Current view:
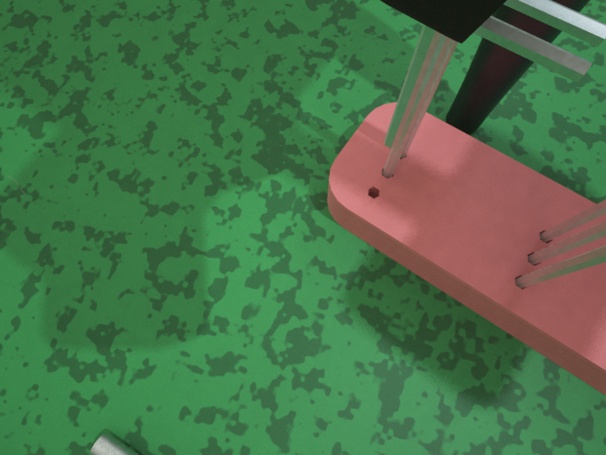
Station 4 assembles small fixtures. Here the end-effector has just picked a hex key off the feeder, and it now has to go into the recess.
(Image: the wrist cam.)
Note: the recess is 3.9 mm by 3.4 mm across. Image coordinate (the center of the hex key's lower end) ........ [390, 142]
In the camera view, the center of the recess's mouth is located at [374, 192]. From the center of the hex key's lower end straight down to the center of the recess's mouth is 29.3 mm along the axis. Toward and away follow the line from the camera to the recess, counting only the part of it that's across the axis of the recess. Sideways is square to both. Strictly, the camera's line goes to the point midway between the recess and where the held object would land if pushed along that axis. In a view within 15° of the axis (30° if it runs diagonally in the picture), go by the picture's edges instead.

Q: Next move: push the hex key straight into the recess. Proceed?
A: Yes. It's lined up and straight, so guide it straight in.
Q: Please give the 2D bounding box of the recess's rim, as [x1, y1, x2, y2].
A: [368, 186, 379, 198]
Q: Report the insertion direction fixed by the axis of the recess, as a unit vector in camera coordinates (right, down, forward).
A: [0.03, 0.31, 0.95]
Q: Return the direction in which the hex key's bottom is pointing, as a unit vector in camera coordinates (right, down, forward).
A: [0.02, 0.33, 0.94]
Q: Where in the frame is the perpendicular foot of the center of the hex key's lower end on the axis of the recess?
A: [392, 142]
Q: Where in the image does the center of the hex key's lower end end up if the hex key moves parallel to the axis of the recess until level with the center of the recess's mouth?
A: [372, 192]
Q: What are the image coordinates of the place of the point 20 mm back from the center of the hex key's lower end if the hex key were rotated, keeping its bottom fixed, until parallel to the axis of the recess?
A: [411, 85]
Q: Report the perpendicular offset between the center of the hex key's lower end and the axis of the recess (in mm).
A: 0.5
